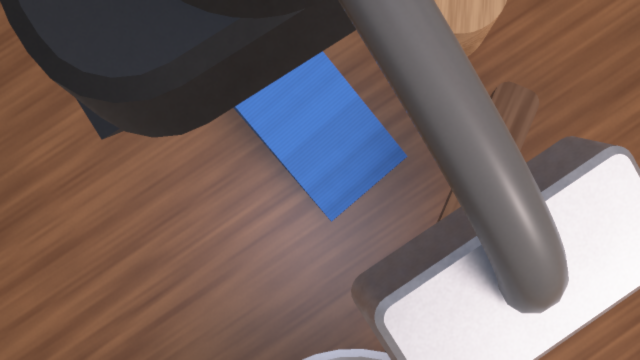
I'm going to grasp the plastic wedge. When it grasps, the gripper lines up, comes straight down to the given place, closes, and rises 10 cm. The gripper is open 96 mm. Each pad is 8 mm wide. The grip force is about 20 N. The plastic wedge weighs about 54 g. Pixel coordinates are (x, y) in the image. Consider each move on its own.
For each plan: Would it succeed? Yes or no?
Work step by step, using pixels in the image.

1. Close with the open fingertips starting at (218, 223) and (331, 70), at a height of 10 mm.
Way in: a finger hits the plastic wedge at (329, 59).
Answer: No

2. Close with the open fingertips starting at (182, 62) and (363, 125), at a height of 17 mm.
Way in: clear.
The fingers overlap it by 8 mm from their tips.
They meet a corner or a slope.
That's too steep for friction to hold.
Answer: No

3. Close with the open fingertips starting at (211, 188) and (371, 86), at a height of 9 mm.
Way in: clear.
The fingers overlap it by 7 mm from their tips.
Width at the pads: 50 mm
Once gripped, the pads press on it head-on.
Weight: about 54 g
Center of mass: (301, 108), 10 mm horizontally from the middle of where it's gripped
The pads can hold that.
Answer: Yes
